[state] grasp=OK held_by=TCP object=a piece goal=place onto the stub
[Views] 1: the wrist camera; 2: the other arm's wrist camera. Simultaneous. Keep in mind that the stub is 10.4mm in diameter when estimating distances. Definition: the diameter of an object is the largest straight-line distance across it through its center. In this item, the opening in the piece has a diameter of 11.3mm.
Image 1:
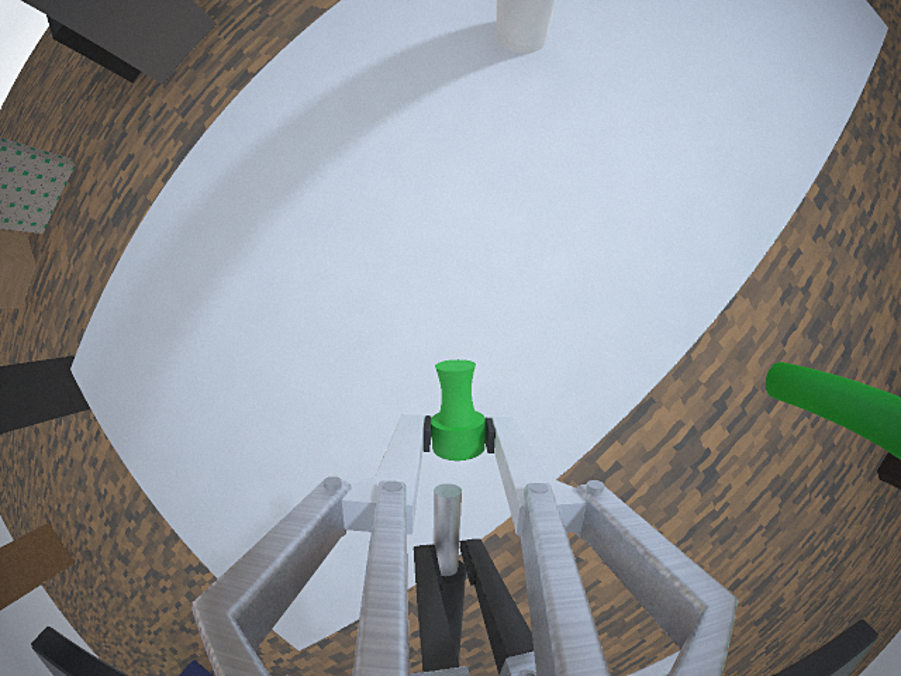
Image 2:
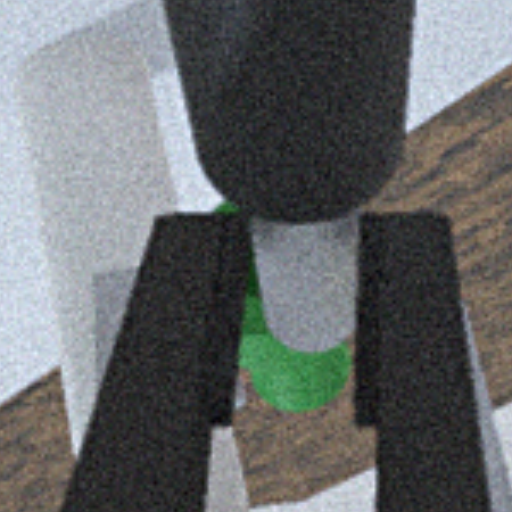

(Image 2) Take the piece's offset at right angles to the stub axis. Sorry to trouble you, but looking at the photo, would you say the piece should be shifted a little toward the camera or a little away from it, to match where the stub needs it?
toward
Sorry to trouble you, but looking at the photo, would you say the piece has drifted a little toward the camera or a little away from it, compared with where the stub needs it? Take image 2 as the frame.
away
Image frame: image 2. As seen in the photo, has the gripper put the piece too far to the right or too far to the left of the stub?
It has put it too far to the left.
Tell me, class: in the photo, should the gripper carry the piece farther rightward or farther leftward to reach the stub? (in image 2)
It should carry it farther rightward.
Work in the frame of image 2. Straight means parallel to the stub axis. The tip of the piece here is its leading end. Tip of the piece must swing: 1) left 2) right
2
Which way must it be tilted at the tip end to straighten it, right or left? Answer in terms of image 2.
right
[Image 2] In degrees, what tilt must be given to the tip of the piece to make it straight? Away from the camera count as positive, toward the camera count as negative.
-4°
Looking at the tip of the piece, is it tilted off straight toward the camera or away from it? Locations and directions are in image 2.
Away
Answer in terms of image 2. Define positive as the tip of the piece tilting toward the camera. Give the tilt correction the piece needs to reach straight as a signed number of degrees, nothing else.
4
